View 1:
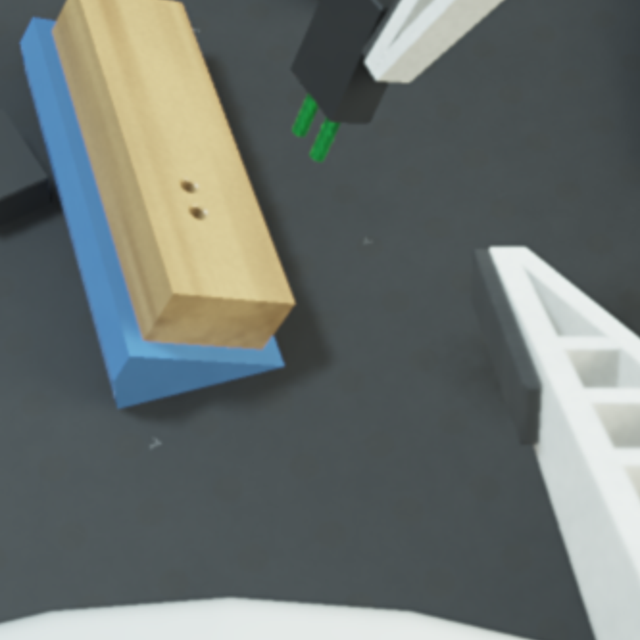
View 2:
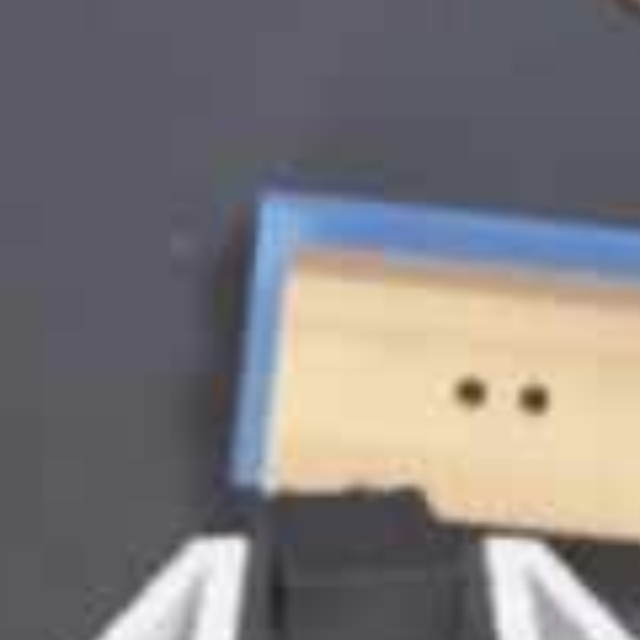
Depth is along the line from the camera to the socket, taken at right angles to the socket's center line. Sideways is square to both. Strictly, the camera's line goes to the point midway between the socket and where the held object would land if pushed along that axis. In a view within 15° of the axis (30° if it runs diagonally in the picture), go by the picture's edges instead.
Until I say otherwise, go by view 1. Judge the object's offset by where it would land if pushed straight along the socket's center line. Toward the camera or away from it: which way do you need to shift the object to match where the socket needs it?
Away
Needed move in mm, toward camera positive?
-10.6 mm
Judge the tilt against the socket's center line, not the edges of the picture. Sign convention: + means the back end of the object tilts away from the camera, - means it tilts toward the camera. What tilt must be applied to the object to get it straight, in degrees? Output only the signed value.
-4
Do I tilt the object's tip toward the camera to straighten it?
No.
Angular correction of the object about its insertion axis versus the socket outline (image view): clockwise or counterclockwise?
clockwise
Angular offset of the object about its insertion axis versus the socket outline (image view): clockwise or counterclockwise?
counterclockwise
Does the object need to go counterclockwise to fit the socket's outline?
No
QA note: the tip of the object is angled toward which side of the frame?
Right
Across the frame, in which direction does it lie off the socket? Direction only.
right
